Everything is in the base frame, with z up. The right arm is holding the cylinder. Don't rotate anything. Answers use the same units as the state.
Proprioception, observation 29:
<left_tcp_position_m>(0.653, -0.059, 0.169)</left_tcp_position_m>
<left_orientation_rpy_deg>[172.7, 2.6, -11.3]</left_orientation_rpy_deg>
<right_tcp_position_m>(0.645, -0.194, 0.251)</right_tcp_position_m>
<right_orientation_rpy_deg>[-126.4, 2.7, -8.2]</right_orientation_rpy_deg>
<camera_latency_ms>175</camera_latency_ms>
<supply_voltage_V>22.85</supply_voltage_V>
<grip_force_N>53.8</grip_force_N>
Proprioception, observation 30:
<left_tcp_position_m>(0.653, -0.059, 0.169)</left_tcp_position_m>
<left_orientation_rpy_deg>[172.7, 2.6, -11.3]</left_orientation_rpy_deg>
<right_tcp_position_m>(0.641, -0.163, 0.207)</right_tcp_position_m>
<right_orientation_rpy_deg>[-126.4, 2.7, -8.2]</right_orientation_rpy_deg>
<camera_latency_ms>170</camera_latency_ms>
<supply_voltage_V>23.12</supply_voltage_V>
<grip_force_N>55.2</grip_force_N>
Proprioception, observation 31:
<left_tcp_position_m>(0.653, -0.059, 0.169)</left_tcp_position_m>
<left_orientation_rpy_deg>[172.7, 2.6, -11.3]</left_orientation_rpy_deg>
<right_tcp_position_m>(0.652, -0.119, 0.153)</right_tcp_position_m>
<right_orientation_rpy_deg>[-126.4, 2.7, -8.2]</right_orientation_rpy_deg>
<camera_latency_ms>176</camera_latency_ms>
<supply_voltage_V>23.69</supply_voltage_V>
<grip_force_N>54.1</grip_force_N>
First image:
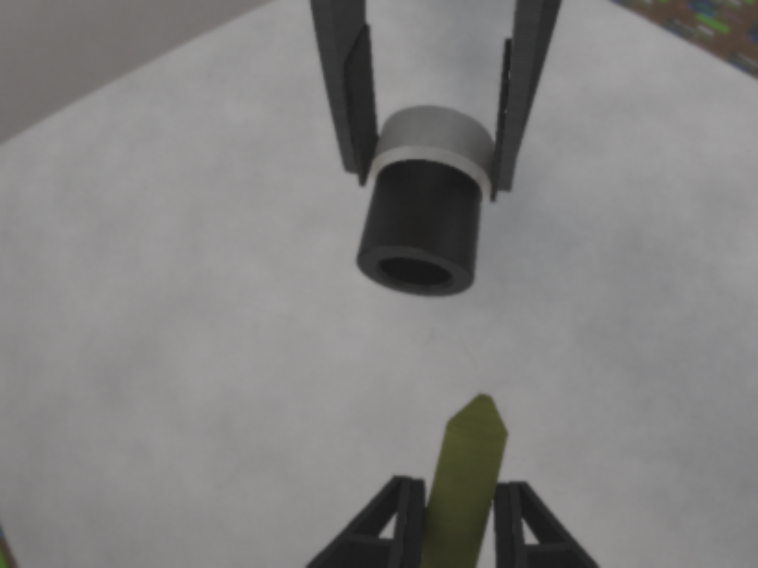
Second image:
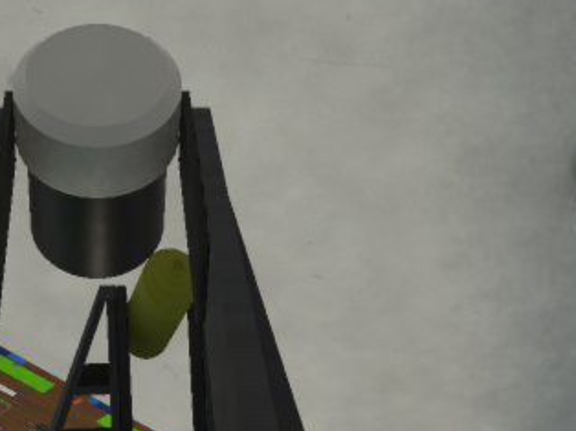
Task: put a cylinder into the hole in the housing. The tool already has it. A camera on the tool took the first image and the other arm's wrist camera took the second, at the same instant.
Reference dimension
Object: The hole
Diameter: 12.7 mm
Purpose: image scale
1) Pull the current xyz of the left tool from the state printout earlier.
(0.653, -0.059, 0.169)
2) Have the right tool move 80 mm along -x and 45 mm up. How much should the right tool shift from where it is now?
(-0.080, 0.000, 0.045)
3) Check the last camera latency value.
176 ms
